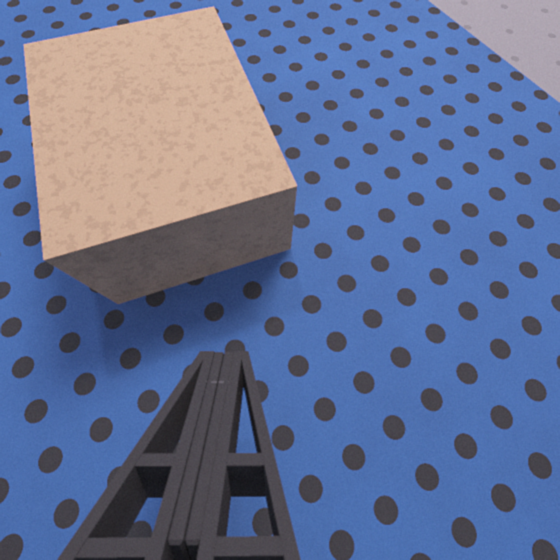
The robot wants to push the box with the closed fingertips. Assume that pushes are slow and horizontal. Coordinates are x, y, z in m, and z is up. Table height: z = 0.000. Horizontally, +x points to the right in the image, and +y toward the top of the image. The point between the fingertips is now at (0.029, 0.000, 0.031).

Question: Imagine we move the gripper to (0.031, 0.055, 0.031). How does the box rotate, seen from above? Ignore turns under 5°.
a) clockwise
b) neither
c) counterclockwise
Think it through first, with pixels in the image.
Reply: The push goes from (225, 365) to (240, 199).
In the image, it goes mostly up.
The center of mass is at (166, 153). Projected to the push's height, it's at (157, 133).
The push's line passes right of the center of mass.
Pushing up, right of the center of mass, turns it counterclockwise.
Answer: c

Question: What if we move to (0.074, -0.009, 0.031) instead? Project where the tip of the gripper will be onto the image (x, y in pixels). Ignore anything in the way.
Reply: (390, 400)

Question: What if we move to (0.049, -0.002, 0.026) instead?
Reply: (295, 373)
